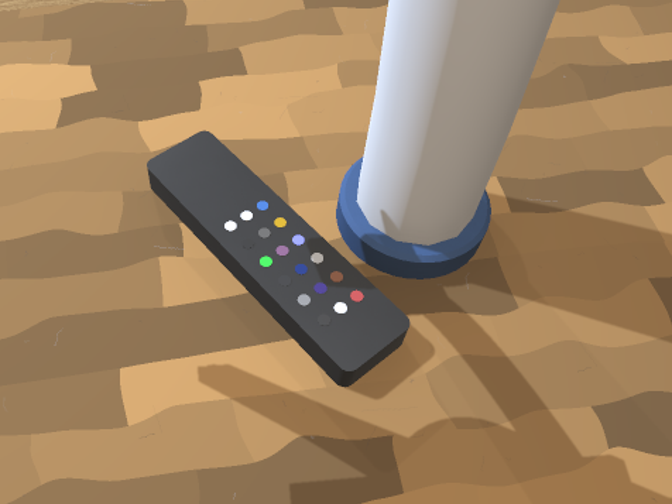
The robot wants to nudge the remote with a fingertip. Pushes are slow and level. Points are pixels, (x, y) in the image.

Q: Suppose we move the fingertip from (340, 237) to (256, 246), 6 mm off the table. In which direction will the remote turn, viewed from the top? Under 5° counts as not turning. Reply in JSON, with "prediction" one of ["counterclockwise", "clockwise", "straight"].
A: {"prediction": "straight"}
